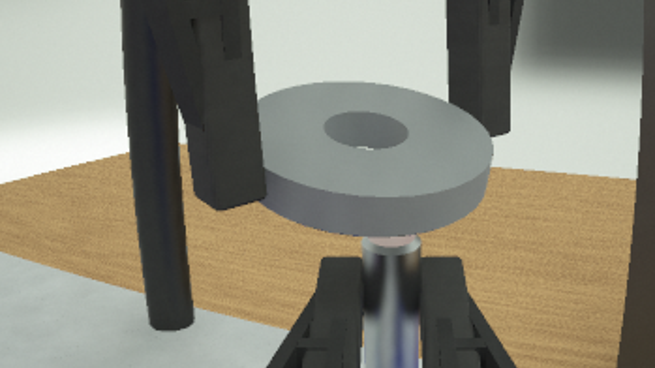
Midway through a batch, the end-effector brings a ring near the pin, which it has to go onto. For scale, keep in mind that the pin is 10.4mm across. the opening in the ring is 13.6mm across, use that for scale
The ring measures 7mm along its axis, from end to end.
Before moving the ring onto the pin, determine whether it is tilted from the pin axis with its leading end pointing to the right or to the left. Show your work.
Leading end at [362, 166]
10 mm back along its center line: [368, 110]
If it were straight, that would be at [361, 106]
The difference has a component of 6.5 px to the right
At about 6.39 px/mm, that's 6.5 / 6.39 = 1.0 mm
Its tail end leans asin(1.0 / 10) = 6° that way, so its leading end points to the left
Answer: left

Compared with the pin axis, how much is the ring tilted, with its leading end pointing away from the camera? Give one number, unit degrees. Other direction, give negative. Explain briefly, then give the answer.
Leading end at [362, 166]
10 mm back along its center line: [368, 110]
If it were straight, that would be at [361, 106]
The difference has a component of 2.4 px nearer to the camera
At about 1.73 px/mm, that's 2.4 / 1.73 = 1.4 mm
Its tail end leans asin(1.4 / 10) = 8° that way, so its leading end points further from the camera
Answer: 8

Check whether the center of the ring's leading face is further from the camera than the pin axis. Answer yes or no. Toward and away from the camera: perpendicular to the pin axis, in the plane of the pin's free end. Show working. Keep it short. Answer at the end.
Leading end at [362, 166], pin at [391, 235]
Gap along the axis ≈ 13.4 mm
Pushed straight on, it lands at [363, 239]
Its miss has a component of 3.5 px nearer to the camera
Scale that way ≈ 2.64 px/mm
Offset = 3.5 / 2.64 = 1.3 mm
Answer: no
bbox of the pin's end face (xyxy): [367, 225, 415, 246]
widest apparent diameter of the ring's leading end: 250 px
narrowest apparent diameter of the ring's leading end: 122 px
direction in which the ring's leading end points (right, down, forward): [-0.11, 0.85, 0.51]
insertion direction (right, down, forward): [0.00, 0.92, 0.39]
